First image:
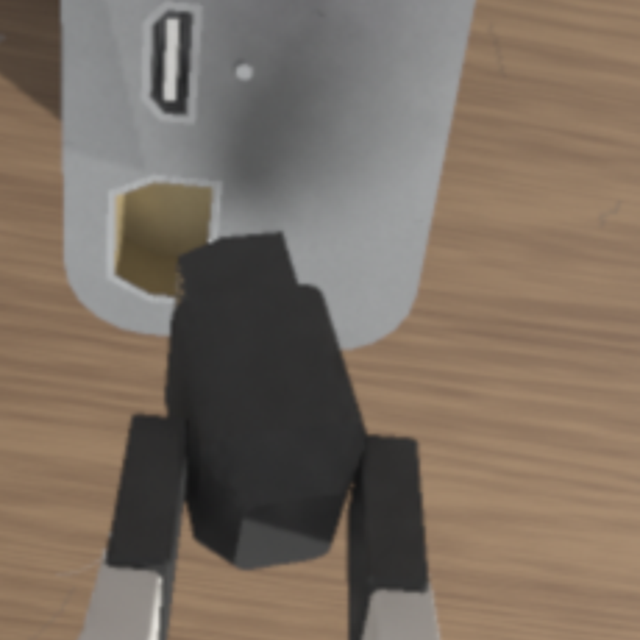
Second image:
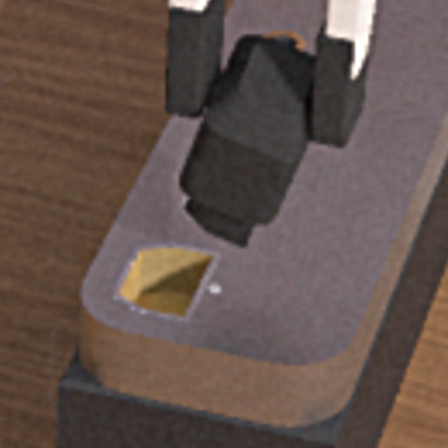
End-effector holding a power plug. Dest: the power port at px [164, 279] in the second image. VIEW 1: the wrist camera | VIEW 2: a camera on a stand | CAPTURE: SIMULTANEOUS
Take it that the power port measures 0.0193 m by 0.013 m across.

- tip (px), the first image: [224, 284]
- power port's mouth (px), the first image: [162, 241]
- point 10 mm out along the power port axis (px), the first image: [154, 283]
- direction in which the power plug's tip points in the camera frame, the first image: [-0.24, -0.78, 0.59]
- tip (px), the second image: [227, 196]
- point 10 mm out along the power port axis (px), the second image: [166, 234]
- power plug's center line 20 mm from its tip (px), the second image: [255, 130]
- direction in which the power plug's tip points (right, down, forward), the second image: [-0.25, 0.64, 0.73]
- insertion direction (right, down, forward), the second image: [-0.05, 0.86, 0.51]
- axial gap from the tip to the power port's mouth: 0.0165 m
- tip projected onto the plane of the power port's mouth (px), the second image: [223, 271]
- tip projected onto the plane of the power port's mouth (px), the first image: [232, 213]
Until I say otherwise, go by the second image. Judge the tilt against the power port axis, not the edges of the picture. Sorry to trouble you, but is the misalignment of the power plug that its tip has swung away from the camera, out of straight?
Yes
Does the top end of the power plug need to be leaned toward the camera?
No
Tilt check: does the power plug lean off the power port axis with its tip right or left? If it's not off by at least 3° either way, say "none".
left
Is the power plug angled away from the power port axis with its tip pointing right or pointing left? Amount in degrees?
12° left
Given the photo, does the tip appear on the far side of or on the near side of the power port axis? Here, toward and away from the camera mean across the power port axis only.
far side
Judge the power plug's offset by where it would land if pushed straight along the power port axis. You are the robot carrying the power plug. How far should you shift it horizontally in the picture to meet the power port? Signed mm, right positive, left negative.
-10.5 mm
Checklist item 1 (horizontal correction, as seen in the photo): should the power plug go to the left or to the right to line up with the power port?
Left
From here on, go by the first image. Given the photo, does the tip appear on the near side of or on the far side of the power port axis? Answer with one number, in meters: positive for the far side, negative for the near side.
-0.0064
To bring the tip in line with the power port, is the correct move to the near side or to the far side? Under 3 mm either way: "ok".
far side
